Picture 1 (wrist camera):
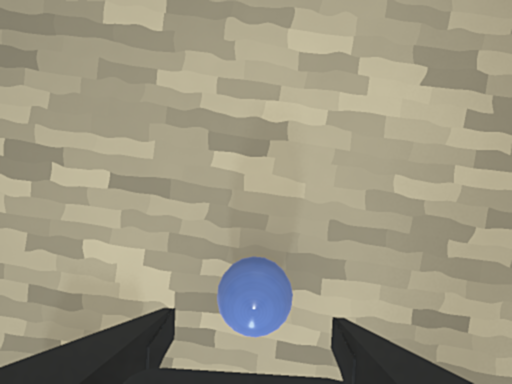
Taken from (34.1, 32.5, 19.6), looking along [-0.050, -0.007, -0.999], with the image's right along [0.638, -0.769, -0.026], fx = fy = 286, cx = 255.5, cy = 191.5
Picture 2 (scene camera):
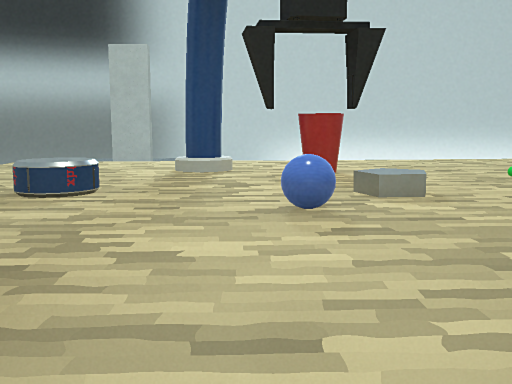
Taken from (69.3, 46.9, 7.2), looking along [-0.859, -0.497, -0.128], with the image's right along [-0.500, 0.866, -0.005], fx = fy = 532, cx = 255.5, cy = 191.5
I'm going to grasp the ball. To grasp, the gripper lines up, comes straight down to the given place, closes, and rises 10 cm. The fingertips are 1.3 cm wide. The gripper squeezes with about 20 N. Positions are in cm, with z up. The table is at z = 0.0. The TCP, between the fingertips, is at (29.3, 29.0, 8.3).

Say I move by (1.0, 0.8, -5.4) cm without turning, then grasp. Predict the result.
It slips out as the fingers close.
